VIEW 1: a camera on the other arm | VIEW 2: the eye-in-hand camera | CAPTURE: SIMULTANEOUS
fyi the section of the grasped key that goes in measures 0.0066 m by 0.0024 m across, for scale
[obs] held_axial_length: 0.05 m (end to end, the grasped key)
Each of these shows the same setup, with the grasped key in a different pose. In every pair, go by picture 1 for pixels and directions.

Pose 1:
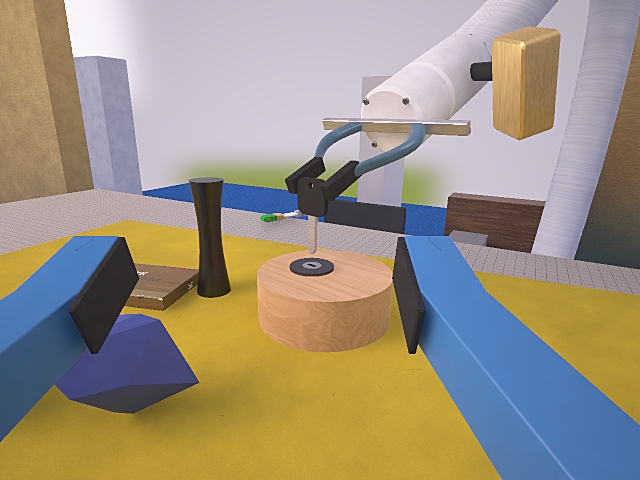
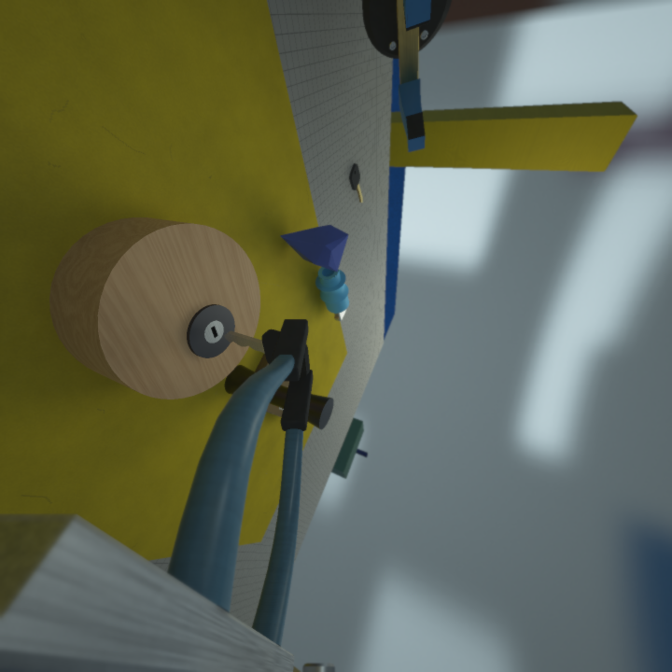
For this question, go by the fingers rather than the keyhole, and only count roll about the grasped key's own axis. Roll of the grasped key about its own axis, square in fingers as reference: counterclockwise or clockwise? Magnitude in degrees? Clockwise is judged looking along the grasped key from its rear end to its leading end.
0°

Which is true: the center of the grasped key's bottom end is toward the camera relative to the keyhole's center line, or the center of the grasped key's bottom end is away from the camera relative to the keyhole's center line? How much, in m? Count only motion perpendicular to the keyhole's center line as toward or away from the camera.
0.0000 m

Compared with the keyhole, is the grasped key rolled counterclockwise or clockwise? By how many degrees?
0°

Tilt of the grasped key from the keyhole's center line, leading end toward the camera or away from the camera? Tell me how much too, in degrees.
0°
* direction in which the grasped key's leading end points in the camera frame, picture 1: [-0.01, 0.95, 0.30]

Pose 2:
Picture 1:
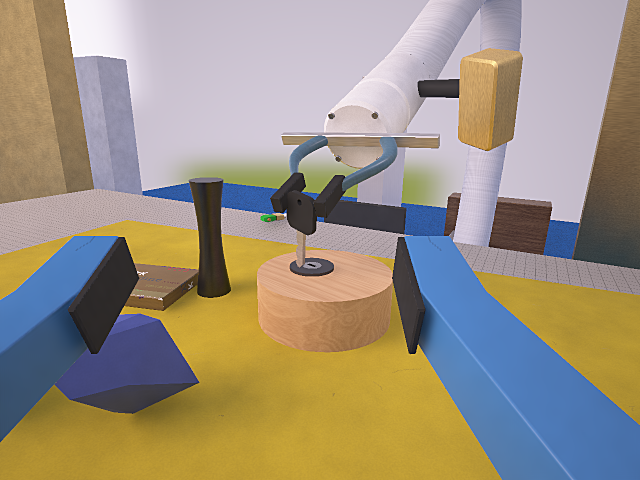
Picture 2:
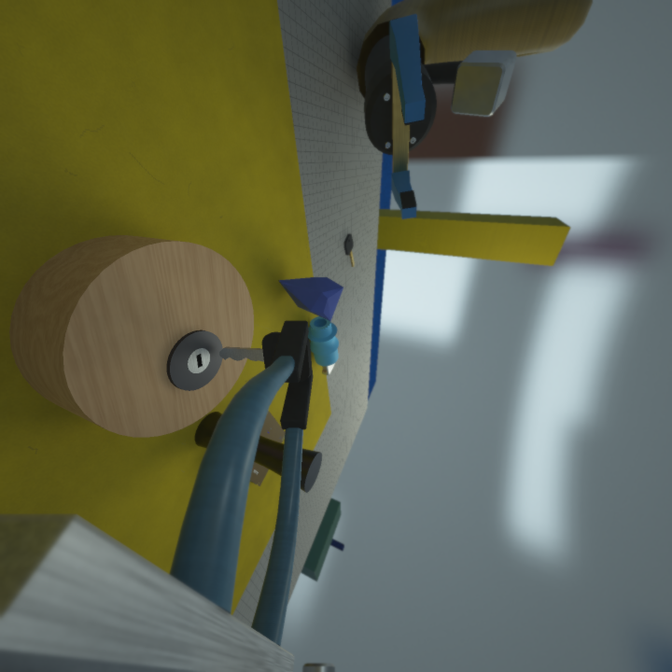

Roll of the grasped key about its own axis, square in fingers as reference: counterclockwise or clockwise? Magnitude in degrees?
20° clockwise

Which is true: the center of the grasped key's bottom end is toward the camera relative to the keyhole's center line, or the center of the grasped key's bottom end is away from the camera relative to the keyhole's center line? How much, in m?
0.0080 m toward

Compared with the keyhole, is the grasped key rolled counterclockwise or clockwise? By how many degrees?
4° clockwise

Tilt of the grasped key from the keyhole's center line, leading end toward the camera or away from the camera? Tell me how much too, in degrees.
11° away
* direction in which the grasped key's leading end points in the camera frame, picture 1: [-0.04, 0.88, 0.47]

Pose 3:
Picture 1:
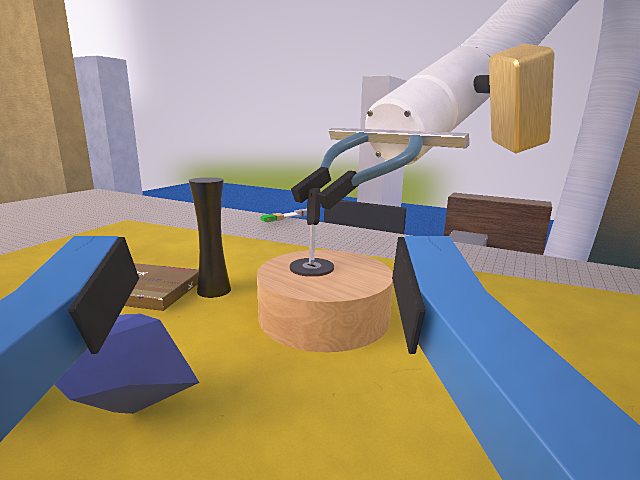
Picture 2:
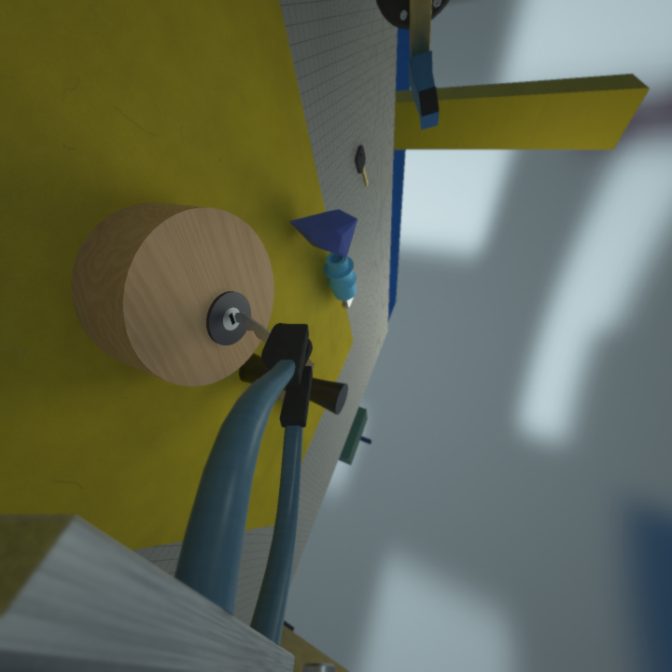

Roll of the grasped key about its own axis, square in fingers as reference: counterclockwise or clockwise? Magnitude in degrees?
33° clockwise

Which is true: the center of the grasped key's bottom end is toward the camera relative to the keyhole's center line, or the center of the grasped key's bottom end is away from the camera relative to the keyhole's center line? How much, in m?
0.0029 m toward

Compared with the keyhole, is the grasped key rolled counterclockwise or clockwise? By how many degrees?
34° clockwise

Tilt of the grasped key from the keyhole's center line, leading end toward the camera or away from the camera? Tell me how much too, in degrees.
18° toward
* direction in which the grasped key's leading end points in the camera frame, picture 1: [-0.03, 1.00, 0.00]

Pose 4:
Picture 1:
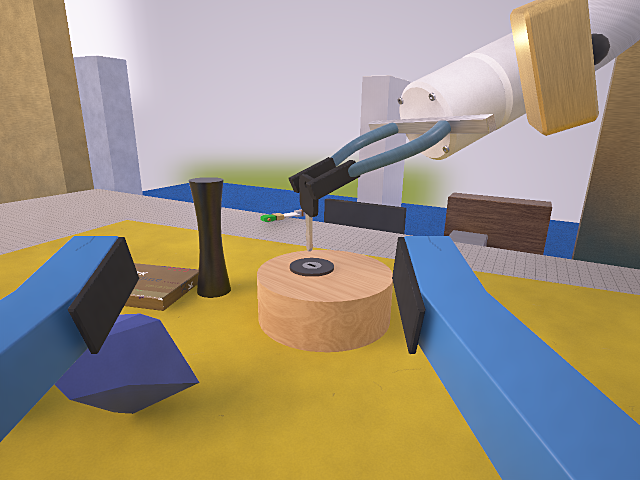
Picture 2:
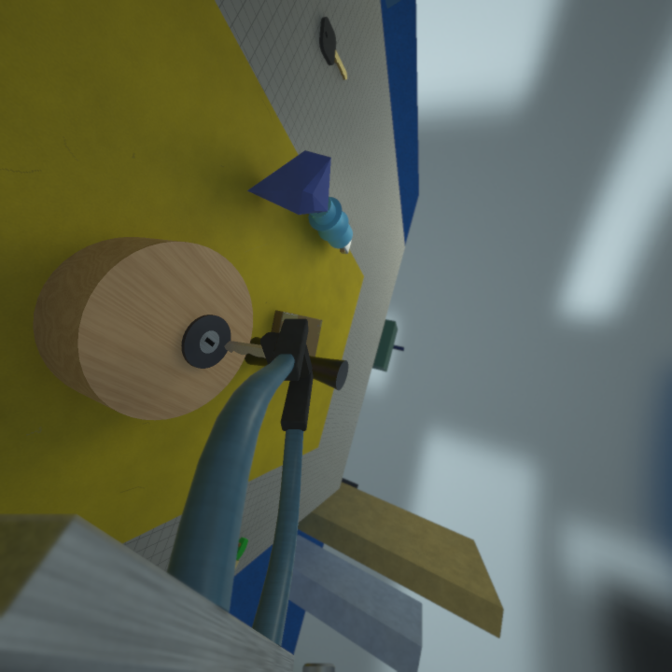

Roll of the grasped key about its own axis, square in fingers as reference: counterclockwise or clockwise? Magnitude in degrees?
0°

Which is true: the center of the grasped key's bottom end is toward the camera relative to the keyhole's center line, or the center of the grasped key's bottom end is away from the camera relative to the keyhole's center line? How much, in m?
0.0006 m away

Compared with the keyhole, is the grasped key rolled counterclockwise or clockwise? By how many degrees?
25° clockwise

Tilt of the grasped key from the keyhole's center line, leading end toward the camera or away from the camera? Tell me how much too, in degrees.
6° away
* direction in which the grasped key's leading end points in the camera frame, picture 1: [0.00, 0.92, 0.39]

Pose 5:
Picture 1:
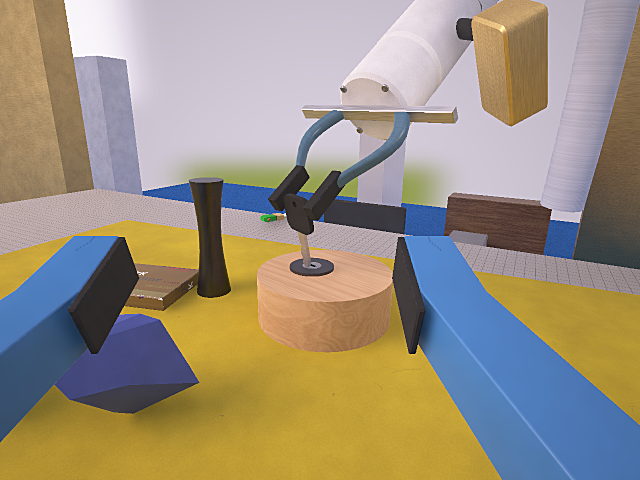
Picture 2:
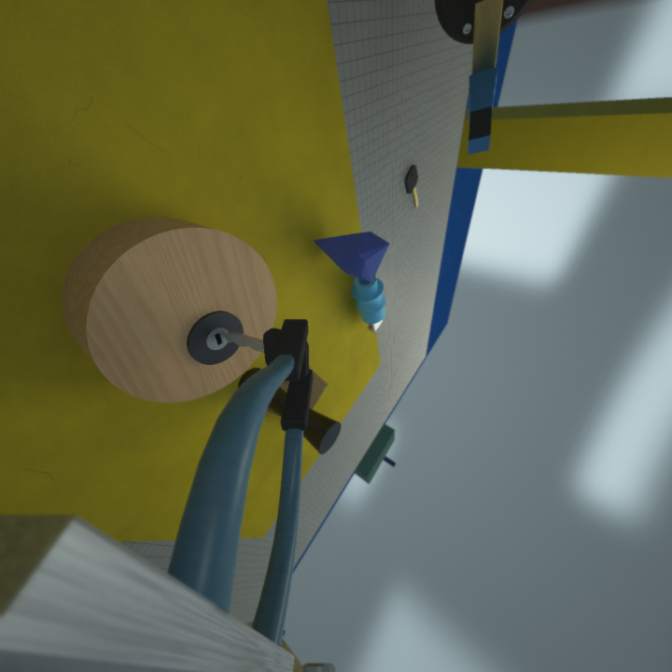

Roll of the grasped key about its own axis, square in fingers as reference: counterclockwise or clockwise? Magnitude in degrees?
9° clockwise

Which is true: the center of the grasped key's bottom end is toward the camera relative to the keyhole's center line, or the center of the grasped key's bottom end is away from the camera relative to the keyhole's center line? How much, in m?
0.0030 m toward

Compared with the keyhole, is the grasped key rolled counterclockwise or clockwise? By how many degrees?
9° clockwise

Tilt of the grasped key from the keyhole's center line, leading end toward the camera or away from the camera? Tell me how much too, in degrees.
10° away
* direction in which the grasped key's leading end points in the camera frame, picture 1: [0.13, 0.88, 0.46]

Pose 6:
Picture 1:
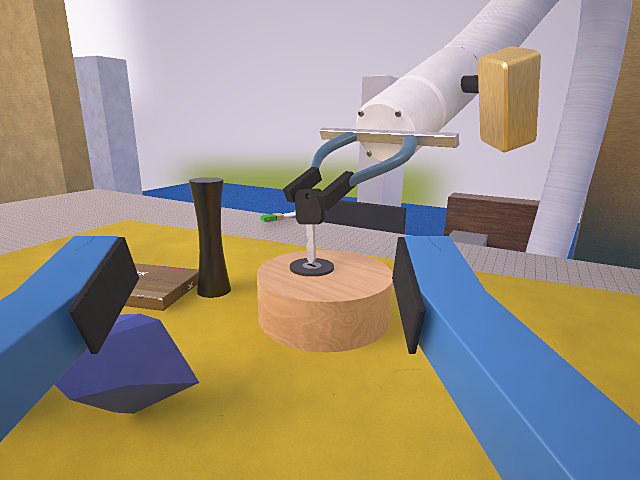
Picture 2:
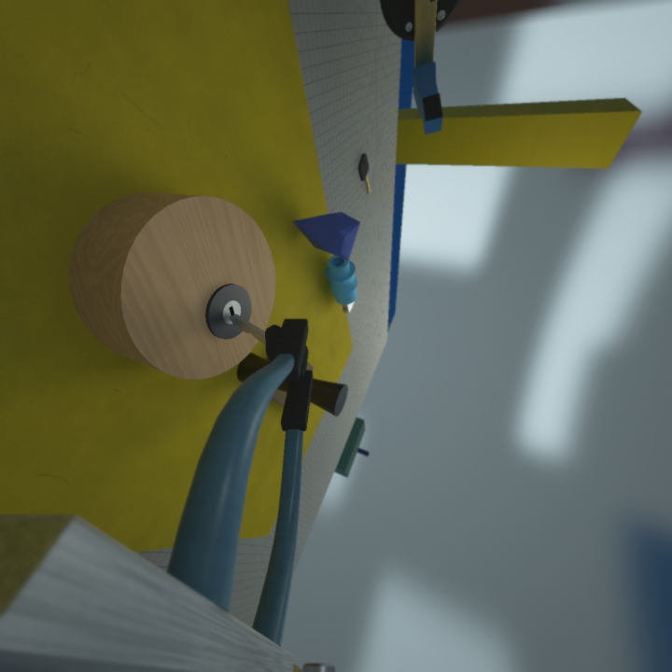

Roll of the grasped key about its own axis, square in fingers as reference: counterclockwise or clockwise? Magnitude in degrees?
1° clockwise

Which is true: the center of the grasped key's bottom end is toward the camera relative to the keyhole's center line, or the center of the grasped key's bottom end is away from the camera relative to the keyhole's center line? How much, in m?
0.0026 m away

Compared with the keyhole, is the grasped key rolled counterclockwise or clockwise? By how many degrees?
0°

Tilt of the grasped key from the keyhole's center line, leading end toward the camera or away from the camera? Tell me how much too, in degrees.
14° toward
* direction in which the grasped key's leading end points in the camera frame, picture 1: [0.04, 1.00, 0.07]
